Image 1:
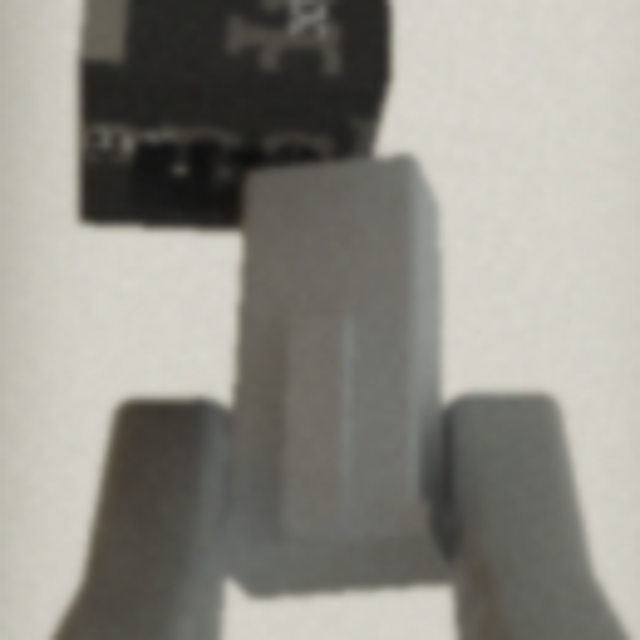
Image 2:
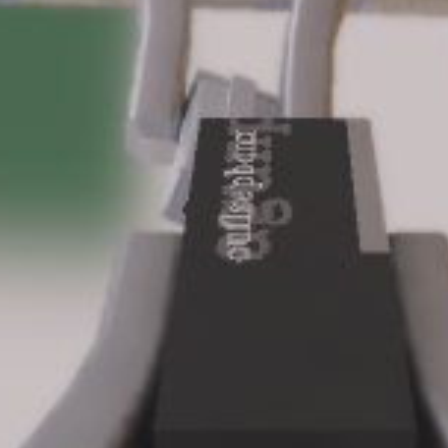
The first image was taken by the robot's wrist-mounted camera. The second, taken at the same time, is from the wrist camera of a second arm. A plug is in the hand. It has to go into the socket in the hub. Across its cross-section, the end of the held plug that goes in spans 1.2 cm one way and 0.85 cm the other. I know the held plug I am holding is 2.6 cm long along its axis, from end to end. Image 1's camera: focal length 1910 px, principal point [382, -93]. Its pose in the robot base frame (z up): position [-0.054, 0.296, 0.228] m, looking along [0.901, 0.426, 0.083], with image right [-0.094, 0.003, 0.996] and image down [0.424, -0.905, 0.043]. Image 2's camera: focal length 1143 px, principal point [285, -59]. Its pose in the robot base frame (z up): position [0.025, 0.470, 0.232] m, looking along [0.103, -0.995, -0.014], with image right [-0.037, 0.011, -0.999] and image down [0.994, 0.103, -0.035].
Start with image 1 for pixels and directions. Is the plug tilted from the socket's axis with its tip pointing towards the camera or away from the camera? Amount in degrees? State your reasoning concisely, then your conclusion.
If it were straight, the plug would be seen about 60° from end-on
It's seen about 60° from end-on
Its back end leans 60 - 60 = 0°
Answer: 0 deg

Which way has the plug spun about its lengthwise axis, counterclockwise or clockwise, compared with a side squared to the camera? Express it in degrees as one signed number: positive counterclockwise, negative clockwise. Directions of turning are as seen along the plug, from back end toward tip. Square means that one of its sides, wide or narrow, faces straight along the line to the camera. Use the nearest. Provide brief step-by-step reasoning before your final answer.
Across its tip, its midline runs from [260, 200] to [430, 180]
Square to the camera, that would run from [256, 188] to [432, 192]
So it's rolled about 15° counterclockwise
Answer: 15

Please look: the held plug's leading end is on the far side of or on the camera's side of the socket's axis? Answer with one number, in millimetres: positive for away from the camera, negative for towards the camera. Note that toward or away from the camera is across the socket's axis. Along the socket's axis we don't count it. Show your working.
Image 1: tip at [344, 190], socket at [225, 179]
Image 2: tip at [217, 207], socket at [284, 208]
Let g be the gap along the axis, d the offset away from image 1's camera, and s the offset to the right in image 1
s ≈ 8.1 mm
In image 1 it looks 0.5 mm out along the axis: 0.87 g + 0.5 d - 0.02 s = 0.5
In image 2 it looks 0.1 mm out along the axis: 0.53 g - 0.85 d + 0.07 s = 0.1
Solving: g = 0.3 mm, d = 0.8 mm
Answer: 0.8

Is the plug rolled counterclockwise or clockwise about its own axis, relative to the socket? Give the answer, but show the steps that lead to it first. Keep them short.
Across its tip, its midline runs from [260, 200] to [430, 180]
Matched to the socket, that would run from [256, 184] to [431, 196]
So it's rolled about 21° counterclockwise
Answer: Counterclockwise

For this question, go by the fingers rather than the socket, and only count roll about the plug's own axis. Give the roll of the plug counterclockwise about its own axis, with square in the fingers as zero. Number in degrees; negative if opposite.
15

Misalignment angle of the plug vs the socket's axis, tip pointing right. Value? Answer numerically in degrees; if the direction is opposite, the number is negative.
1

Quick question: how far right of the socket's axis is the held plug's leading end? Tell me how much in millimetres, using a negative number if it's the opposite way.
8.1

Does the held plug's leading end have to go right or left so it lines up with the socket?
Left
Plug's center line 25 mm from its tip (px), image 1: [336, 554]
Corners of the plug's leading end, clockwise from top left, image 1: [242, 169], [416, 148], [443, 210], [277, 229]
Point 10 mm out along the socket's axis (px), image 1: [219, 314]
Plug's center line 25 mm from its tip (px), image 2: [231, 112]
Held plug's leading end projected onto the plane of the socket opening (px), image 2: [217, 208]
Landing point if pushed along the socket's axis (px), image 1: [344, 186]

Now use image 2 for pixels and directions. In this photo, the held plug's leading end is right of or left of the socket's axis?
Left
